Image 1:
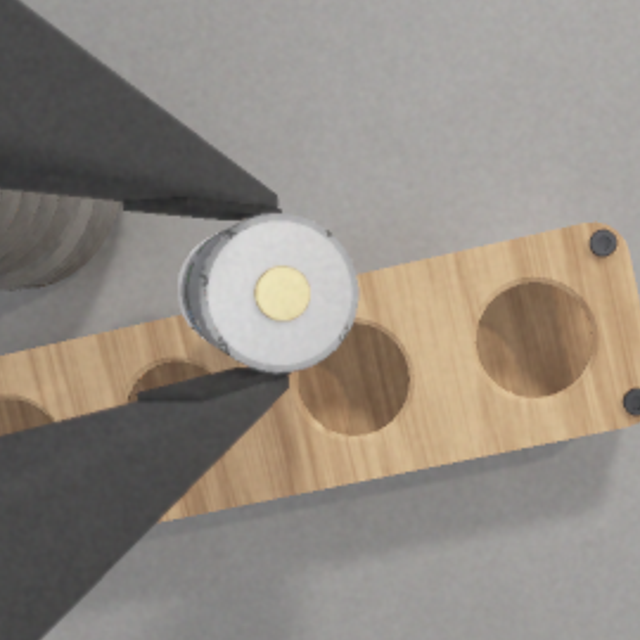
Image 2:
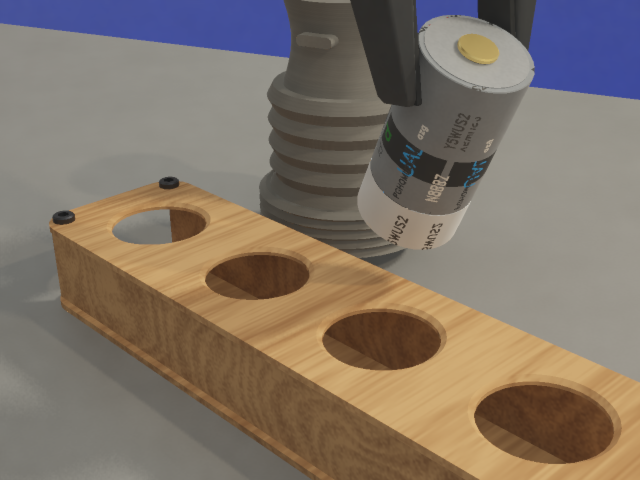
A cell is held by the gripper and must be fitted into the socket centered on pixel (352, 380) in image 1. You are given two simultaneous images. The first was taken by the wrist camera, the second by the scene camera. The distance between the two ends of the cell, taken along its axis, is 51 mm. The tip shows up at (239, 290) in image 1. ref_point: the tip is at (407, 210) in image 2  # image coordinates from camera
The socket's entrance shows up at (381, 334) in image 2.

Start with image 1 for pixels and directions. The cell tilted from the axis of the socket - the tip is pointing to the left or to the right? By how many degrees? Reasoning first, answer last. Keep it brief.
Tip at (239, 290)
50 mm back along its center line: (281, 293)
If it were straight, that would be at (136, 299)
The difference has a component of 134.1 px to the right
At about 6.07 px/mm, that's 134.1 / 6.07 = 22.1 mm
Its tail end leans asin(22.1 / 50) = 26° that way, so its tip points to the left
So: left, 26 degrees
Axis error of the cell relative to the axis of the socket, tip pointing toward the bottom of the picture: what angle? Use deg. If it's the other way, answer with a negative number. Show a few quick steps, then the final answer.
Tip at (239, 290)
50 mm back along its center line: (281, 293)
If it were straight, that would be at (136, 299)
The difference has a component of 5.1 px toward the top of the picture
At about 6.23 px/mm, that's 5.1 / 6.23 = 0.8 mm
Its tail end leans asin(0.8 / 50) = 1° that way, so its tip points toward the bottom of the picture
So: 1
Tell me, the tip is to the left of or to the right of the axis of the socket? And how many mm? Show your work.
Tip at (239, 290), socket at (352, 380)
Gap along the axis ≈ 18.0 mm
Pushed straight in, it lands at (264, 288)
Its miss has a component of 86.5 px to the left
Scale that way ≈ 4.13 px/mm
Offset = 86.5 / 4.13 = 20.9 mm
So: left, 20.9 mm
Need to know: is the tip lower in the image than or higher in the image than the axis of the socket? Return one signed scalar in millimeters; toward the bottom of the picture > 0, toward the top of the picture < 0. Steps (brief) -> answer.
Tip at (239, 290), socket at (352, 380)
Gap along the axis ≈ 18.0 mm
Pushed straight in, it lands at (264, 288)
Its miss has a component of 91.1 px toward the top of the picture
Scale that way ≈ 4.18 px/mm
Offset = 91.1 / 4.18 = 21.8 mm
So: -21.8
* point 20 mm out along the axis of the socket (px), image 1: (333, 392)
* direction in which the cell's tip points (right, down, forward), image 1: [-0.37, -0.06, 0.93]
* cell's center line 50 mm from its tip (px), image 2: (477, 51)
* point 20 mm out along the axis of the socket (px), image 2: (382, 256)
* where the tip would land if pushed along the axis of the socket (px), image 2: (405, 274)
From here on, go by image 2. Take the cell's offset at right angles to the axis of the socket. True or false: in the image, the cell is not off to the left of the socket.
True
